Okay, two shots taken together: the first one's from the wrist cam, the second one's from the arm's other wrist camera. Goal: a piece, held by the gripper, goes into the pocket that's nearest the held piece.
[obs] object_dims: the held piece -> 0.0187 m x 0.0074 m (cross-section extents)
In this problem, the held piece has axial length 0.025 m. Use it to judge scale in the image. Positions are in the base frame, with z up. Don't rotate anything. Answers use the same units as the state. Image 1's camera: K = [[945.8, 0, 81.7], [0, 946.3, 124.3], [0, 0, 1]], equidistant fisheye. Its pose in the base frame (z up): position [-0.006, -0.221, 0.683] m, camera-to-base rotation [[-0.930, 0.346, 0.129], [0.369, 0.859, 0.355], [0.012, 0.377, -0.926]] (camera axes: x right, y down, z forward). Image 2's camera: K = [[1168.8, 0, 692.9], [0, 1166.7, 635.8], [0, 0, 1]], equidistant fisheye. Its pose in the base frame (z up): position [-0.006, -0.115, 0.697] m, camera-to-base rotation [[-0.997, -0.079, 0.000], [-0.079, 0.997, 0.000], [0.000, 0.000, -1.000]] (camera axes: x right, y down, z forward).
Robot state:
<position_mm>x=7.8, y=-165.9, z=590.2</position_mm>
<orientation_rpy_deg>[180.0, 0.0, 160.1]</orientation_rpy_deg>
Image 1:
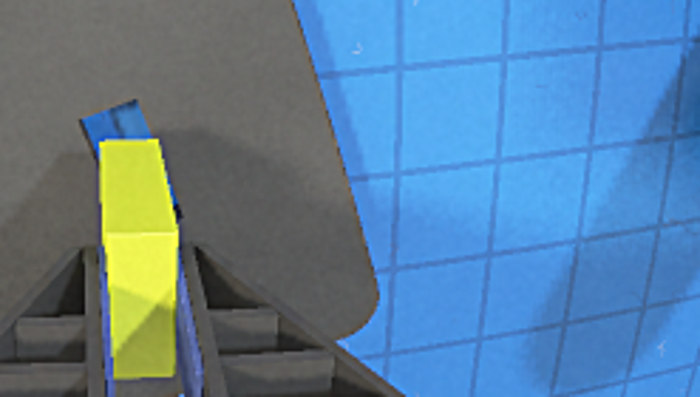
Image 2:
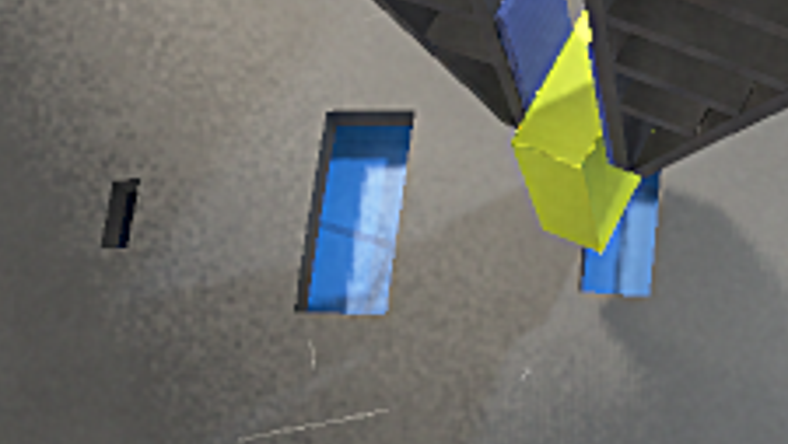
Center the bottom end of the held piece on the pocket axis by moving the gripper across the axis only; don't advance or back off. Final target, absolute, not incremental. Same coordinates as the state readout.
x=7.0, y=-164.9, z=590.2
